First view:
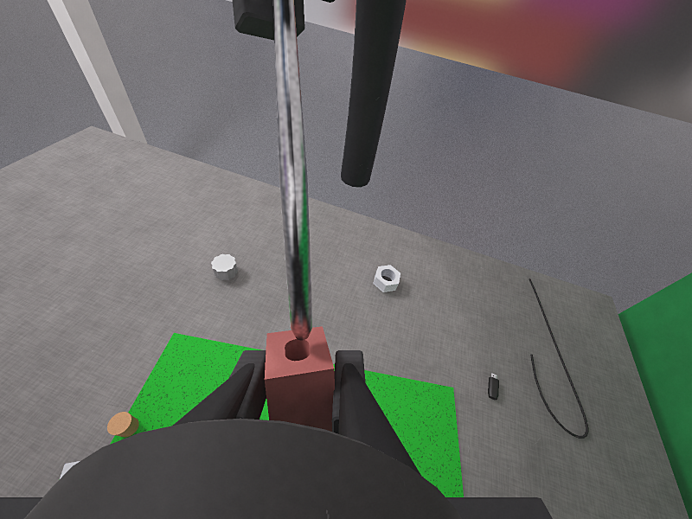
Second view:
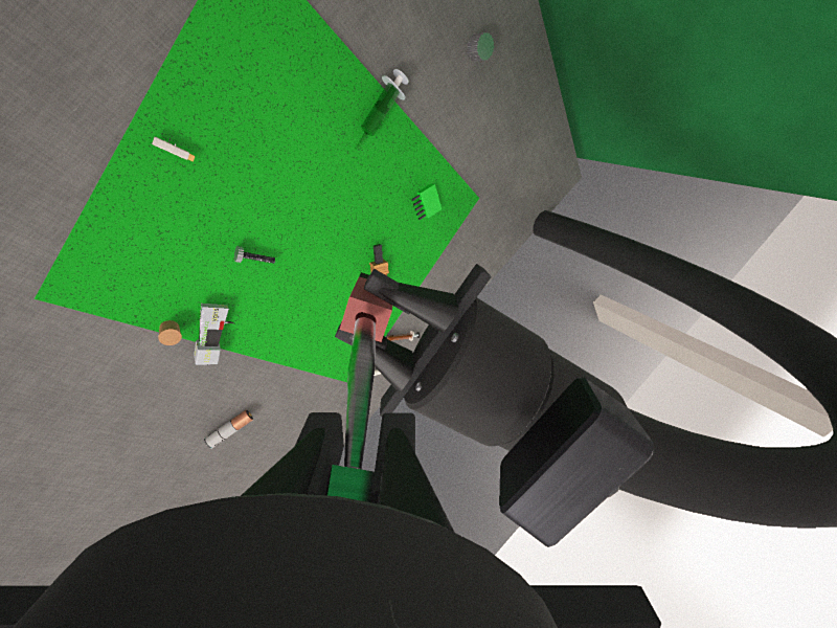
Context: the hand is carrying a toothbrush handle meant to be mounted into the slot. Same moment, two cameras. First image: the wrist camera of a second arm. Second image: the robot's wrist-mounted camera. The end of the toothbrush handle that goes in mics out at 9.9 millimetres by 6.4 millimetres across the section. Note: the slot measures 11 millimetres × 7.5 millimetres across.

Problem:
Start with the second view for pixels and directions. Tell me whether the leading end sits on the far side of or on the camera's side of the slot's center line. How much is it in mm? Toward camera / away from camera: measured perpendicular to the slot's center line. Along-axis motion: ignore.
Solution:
camera's side, 2 mm
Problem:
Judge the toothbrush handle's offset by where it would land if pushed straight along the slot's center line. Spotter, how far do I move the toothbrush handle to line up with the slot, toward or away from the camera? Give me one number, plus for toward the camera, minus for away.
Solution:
-2 mm
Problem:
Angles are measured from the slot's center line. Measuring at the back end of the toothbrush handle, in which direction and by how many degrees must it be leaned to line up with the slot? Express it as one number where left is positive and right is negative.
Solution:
+4°
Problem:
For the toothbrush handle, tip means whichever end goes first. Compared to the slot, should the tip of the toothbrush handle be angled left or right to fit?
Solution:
Right.
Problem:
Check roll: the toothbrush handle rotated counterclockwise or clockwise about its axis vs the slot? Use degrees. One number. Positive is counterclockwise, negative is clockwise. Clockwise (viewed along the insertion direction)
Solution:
1
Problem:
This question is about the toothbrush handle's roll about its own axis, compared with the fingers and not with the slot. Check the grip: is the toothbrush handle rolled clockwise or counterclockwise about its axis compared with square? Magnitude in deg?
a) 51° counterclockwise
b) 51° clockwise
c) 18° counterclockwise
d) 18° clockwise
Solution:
d
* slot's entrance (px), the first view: (297, 349)
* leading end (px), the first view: (301, 333)
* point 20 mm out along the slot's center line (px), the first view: (293, 289)
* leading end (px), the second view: (365, 321)
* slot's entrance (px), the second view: (365, 320)
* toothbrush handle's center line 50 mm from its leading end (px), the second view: (360, 378)
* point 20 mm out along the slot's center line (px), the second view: (360, 337)
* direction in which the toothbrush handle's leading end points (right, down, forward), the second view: [-0.10, -0.39, 0.91]
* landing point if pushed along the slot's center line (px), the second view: (366, 317)
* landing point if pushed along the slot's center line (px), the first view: (302, 348)
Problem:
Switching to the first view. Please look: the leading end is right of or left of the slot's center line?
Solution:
right
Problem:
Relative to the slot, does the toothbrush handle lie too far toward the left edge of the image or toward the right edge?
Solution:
It lies too far toward the right edge.
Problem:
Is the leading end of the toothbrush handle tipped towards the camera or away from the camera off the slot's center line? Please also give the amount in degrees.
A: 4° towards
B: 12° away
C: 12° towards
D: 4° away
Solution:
D
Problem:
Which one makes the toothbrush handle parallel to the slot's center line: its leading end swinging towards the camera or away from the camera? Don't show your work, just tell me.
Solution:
towards
